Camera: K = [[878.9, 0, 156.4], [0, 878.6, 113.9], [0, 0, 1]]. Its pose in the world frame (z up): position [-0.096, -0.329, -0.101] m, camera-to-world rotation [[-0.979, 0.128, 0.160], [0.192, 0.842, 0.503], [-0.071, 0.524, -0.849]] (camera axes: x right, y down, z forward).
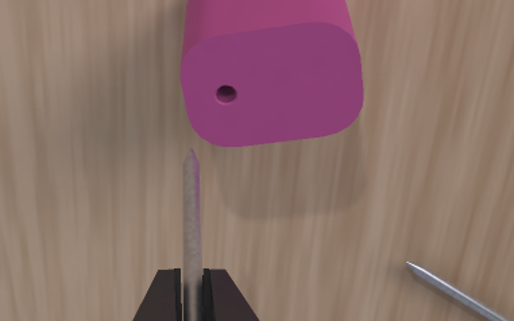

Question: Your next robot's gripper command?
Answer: Tilt the grasped nail's rear end 3 deg left and 6 deg closer to the camera, pivoting on its tip. Move the grasped nail 6 mm right. Then slide it straight in.
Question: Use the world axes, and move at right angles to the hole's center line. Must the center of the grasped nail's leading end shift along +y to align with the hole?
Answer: yes
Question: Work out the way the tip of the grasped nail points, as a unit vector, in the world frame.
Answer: [0.03, -0.12, -0.99]
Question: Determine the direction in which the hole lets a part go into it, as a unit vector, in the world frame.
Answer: [0.00, 0.00, -1.00]
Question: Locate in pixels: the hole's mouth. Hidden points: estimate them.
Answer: (225, 95)
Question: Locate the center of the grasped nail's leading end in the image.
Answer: (191, 148)
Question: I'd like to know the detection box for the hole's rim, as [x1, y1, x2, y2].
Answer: [215, 86, 236, 103]
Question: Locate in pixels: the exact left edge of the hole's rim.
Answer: (215, 94)
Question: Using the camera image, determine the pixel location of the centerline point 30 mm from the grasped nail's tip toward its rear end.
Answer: (192, 270)
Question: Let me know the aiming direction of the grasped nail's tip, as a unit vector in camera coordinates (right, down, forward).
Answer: [0.02, -0.62, 0.79]
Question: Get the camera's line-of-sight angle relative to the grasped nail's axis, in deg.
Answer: 40 deg
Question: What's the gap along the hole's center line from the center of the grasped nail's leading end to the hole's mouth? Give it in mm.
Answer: 20 mm
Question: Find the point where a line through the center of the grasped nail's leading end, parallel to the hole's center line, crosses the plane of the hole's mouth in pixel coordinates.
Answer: (194, 93)
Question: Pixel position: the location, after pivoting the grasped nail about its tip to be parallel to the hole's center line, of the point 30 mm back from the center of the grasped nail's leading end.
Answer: (183, 255)
